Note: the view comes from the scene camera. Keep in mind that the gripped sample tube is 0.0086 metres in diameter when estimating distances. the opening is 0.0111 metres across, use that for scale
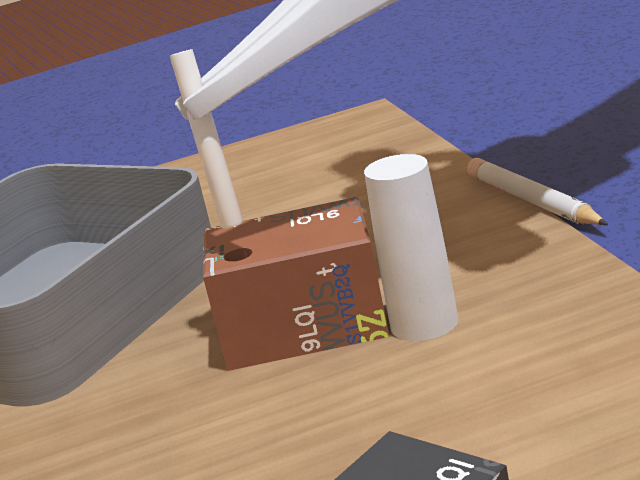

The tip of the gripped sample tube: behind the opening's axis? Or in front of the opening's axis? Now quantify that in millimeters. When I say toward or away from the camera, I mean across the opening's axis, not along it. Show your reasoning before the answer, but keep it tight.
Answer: Lower end at [232, 225], opening at [238, 254]
Gap along the axis ≈ 11.5 mm
Pushed straight in, it lands at [239, 252]
Its miss has a component of 1.6 px away from the viewer
Scale that way ≈ 1.07 px/mm
Offset = 1.6 / 1.07 = 1.5 mm
Answer: Behind, 1.5 mm
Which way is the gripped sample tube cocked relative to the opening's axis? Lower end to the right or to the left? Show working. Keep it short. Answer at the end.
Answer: Lower end at [232, 225]
50 mm back along its center line: [194, 96]
If it were straight, that would be at [201, 99]
The difference has a component of 6.8 px to the left
At about 2.77 px/mm, that's 6.8 / 2.77 = 2.5 mm
Its top leans asin(2.5 / 50) = 3° that way, so its lower end points to the right
Answer: Right
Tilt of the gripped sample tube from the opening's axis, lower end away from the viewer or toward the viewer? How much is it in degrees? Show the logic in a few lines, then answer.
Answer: If it were straight, the gripped sample tube would be seen about 68° from end-on
It's seen about 81° from end-on
Its top leans 81 - 68 = 13° away from the viewer, so its lower end points toward the viewer
Answer: Toward, 13°
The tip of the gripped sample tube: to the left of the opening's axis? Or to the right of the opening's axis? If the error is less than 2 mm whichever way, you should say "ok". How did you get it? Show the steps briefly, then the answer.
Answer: Lower end at [232, 225], opening at [238, 254]
Gap along the axis ≈ 11.5 mm
Pushed straight in, it lands at [239, 252]
Its miss has a component of 1.8 px to the right
Scale that way ≈ 2.66 px/mm
Offset = 1.8 / 2.66 = 0.7 mm
Answer: ok
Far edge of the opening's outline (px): [236, 249]
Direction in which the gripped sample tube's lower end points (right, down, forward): [0.27, 0.95, 0.18]
